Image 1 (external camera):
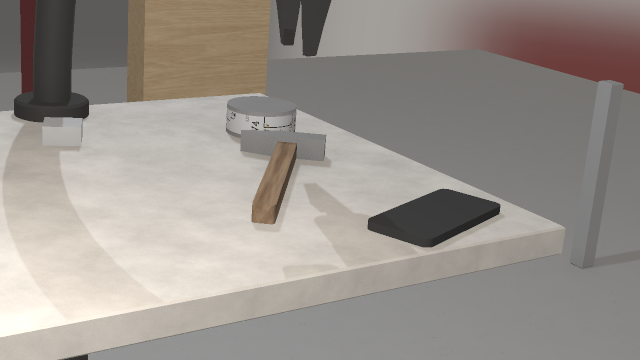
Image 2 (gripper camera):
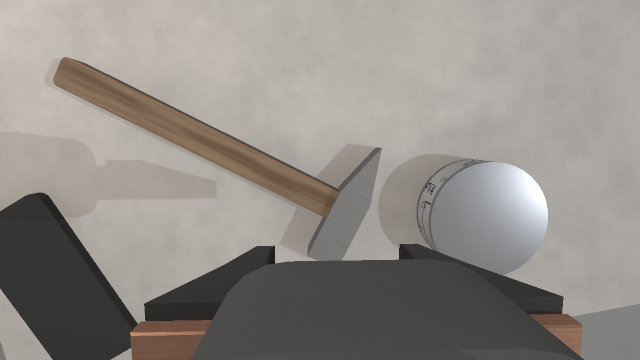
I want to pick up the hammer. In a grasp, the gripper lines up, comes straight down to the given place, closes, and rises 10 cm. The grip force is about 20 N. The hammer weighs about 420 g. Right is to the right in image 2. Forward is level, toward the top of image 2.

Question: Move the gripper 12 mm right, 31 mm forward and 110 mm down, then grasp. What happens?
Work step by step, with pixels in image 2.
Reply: Open fingertips: (306, 169) and (380, 169)
Their height above the table: 14 mm
Way in: a finger hits the hammer at (305, 175).
Answer: A finger hits the hammer on the way in.

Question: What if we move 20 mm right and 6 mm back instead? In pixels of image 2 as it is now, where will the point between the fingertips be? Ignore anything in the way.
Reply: (380, 269)

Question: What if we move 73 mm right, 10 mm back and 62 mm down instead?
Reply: (444, 239)

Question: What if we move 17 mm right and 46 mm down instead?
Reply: (360, 231)

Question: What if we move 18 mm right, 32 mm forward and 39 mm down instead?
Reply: (366, 178)

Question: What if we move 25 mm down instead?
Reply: (334, 241)

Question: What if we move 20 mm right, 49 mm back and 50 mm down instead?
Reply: (363, 306)

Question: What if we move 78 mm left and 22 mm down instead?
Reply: (182, 244)
